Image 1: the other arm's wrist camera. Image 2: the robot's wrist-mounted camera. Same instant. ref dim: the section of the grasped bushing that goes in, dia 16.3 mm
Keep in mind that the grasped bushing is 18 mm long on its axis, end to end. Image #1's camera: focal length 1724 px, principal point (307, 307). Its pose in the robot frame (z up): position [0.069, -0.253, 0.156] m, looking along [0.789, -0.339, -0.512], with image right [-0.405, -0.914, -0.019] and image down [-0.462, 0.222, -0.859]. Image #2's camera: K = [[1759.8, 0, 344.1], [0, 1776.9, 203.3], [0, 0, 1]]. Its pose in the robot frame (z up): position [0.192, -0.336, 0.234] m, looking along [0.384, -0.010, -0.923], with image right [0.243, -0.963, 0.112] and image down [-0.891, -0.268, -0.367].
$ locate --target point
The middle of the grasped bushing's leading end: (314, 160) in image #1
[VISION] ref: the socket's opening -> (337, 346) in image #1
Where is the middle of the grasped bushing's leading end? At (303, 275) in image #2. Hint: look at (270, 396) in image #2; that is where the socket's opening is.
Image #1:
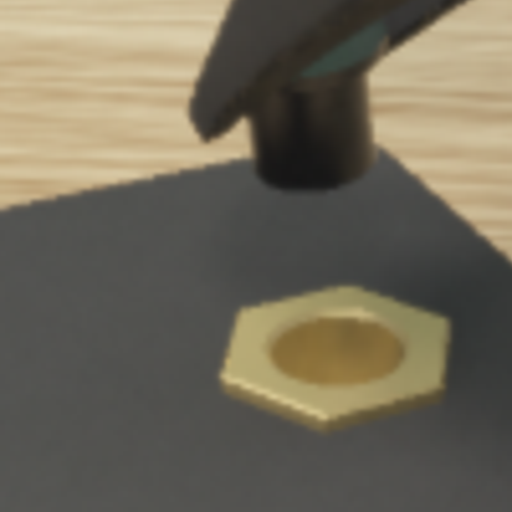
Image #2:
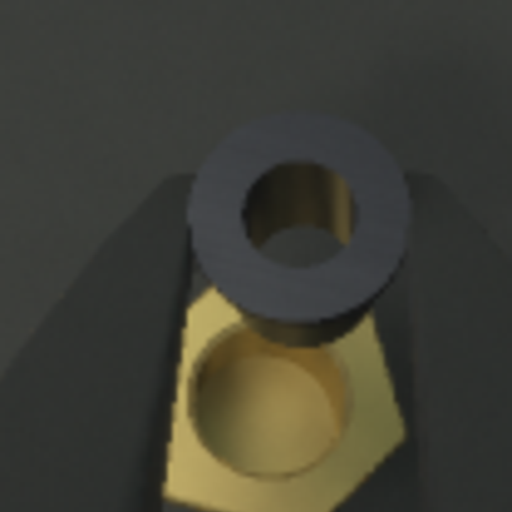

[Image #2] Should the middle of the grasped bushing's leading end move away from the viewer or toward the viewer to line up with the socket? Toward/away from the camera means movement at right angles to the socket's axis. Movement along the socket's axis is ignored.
toward
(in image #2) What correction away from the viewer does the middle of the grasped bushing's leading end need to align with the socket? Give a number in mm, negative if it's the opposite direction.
-7
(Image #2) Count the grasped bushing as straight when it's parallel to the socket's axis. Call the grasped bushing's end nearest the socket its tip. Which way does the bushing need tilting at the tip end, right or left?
Left
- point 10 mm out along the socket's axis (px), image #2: (276, 372)
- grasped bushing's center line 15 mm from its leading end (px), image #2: (300, 224)
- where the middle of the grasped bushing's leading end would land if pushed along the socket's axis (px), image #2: (284, 344)
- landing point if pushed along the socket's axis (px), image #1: (317, 323)
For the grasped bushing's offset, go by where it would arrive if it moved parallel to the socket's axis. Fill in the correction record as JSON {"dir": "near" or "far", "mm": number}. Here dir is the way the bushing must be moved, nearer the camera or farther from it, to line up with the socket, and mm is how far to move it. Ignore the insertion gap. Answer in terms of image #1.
{"dir": "near", "mm": 6}
